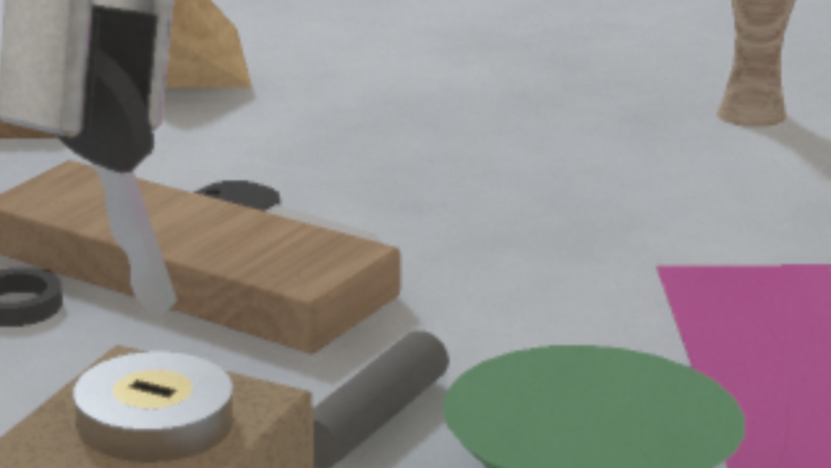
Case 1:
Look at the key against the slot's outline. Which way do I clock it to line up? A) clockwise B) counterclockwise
B

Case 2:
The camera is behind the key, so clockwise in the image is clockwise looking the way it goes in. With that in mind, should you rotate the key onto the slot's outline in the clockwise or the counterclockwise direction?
Rotate it in the counterclockwise direction.

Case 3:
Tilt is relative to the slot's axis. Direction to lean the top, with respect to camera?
Away from the camera.

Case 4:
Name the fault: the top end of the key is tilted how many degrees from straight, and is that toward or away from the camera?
18 degrees toward the camera

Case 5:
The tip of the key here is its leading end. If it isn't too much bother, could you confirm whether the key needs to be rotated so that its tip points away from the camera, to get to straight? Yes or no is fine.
No

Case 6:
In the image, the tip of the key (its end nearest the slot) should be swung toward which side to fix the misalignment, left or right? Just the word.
left

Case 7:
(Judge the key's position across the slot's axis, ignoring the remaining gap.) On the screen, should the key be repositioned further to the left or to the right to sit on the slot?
It should be repositioned further to the left.

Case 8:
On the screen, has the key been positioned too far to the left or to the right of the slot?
It has been positioned too far to the right.
